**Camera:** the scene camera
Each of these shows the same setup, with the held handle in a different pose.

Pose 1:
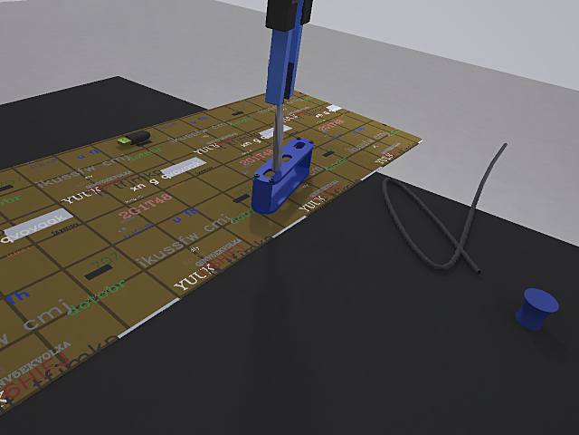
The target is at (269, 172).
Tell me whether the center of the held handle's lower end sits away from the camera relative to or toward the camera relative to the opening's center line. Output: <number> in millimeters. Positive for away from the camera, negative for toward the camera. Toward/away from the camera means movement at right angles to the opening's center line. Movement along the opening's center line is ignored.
4.1

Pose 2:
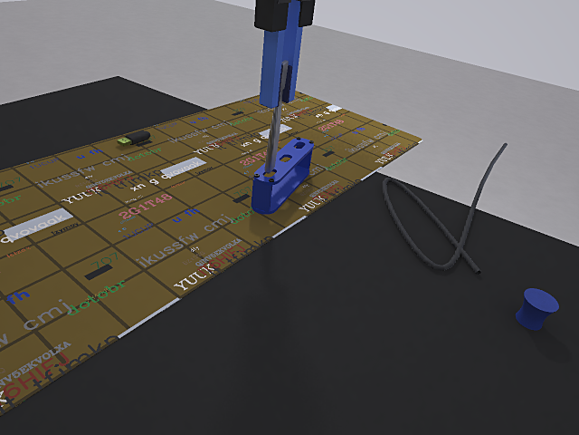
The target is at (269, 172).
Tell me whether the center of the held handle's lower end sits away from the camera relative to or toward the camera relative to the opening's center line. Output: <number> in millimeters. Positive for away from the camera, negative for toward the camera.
1.7

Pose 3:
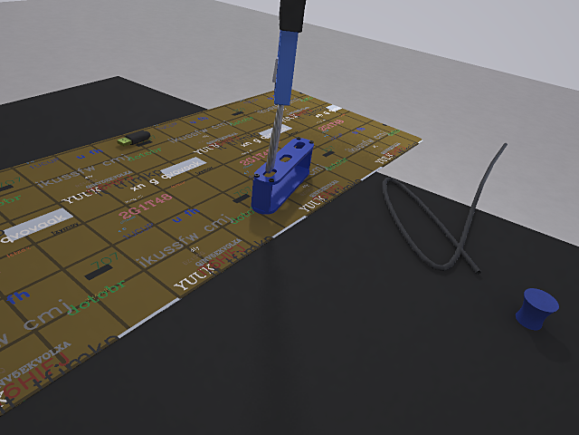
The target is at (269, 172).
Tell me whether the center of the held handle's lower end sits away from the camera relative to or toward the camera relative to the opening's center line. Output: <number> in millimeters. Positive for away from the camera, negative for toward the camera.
1.6

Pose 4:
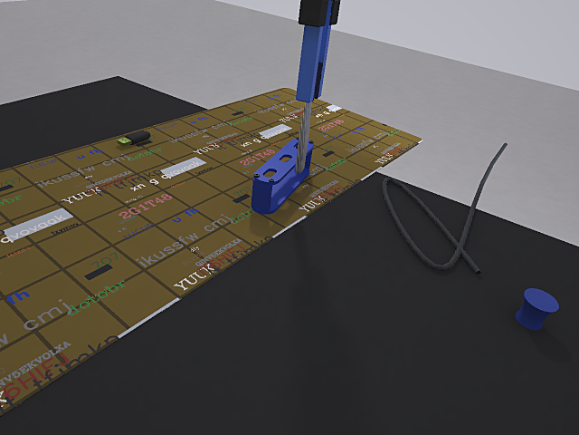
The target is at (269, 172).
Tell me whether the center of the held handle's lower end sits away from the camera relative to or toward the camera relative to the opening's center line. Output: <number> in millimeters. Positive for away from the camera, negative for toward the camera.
6.2

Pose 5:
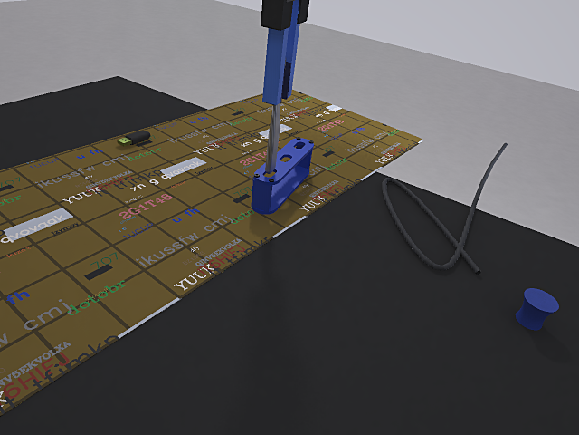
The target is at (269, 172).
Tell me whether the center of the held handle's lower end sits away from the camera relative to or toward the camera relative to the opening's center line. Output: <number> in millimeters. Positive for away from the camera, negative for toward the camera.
0.0
